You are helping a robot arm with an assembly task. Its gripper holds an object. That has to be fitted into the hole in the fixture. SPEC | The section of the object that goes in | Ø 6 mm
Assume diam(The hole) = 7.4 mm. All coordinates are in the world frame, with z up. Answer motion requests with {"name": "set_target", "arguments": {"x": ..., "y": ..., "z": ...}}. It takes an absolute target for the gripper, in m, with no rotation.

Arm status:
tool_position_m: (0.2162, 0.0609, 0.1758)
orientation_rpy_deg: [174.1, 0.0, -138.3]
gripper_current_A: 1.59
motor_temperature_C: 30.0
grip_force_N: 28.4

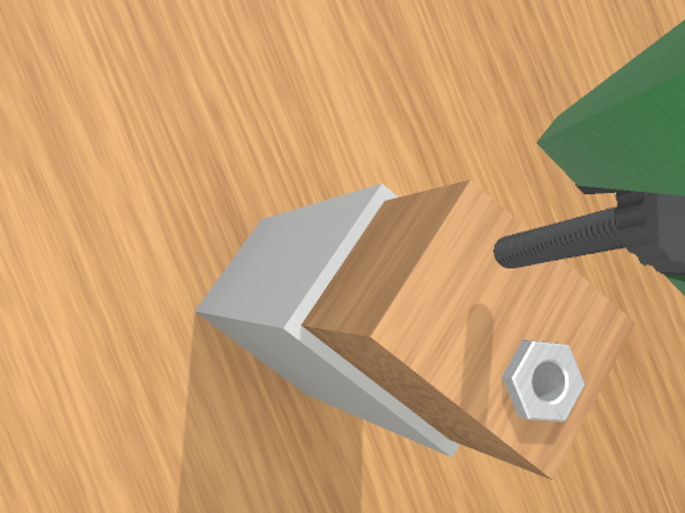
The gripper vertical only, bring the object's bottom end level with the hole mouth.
{"name": "set_target", "arguments": {"x": 0.2162, "y": 0.0609, "z": 0.1714}}
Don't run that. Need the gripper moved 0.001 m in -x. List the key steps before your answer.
Now at (0.2162, 0.0609, 0.1758)
Move by (-0.0010, 0.0000, 0.0000)
x: 0.2162 - 0.0010 = 0.2152
y: 0.0609 + 0.0000 = 0.0609
z: 0.1758 + 0.0000 = 0.1758
=> {"name": "set_target", "arguments": {"x": 0.2152, "y": 0.0609, "z": 0.1758}}
